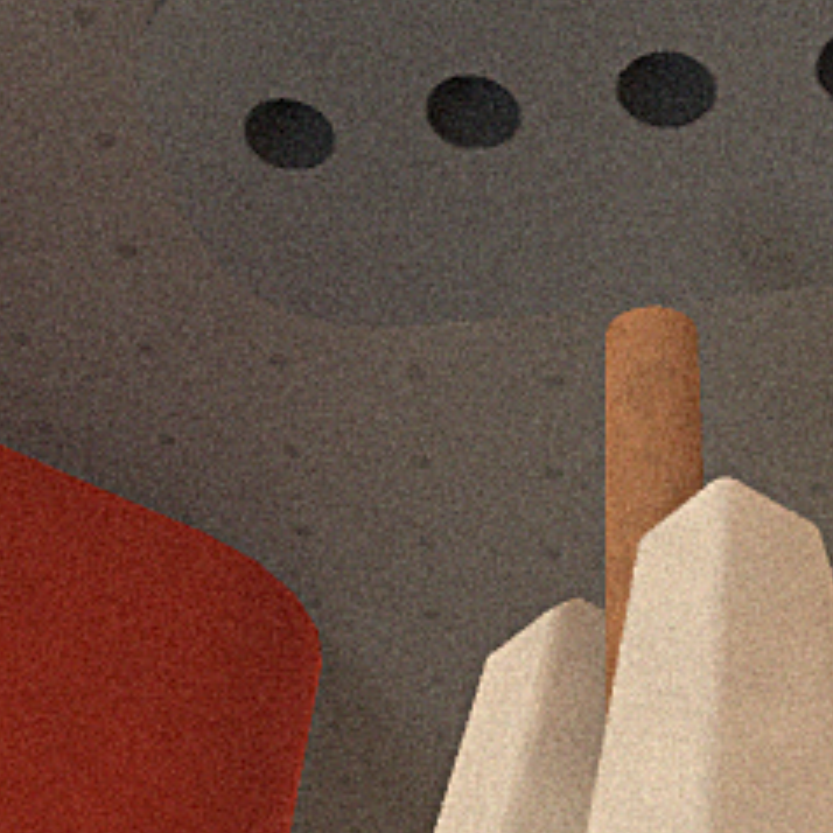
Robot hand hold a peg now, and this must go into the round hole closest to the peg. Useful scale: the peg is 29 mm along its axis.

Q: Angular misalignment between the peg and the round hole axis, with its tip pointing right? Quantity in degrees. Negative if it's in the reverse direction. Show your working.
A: Tip at (651, 335)
10 mm back along its center line: (654, 482)
If it were straight, that would be at (643, 469)
The difference has a component of 12.1 px right
At about 18.74 px/mm, that's 12.1 / 18.74 = 0.6 mm
Its rear end leans asin(0.6 / 10) = 3° that way, so its tip points left
Final answer: -3

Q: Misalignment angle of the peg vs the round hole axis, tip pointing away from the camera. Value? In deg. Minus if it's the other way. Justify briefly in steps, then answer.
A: If it were straight, the peg would be seen about 46° from end-on
It's seen about 52° from end-on
Its rear end leans 52 - 46 = 6° away from the camera, so its tip points towards the camera
Final answer: -6
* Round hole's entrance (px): (666, 92)
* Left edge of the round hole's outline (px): (617, 89)
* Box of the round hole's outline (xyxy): [617, 53, 714, 129]
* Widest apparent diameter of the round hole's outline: 97 px
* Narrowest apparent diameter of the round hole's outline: 76 px
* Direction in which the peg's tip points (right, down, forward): [-0.01, -0.73, 0.68]
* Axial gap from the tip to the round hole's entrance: 22.4 mm
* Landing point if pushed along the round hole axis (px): (667, 92)
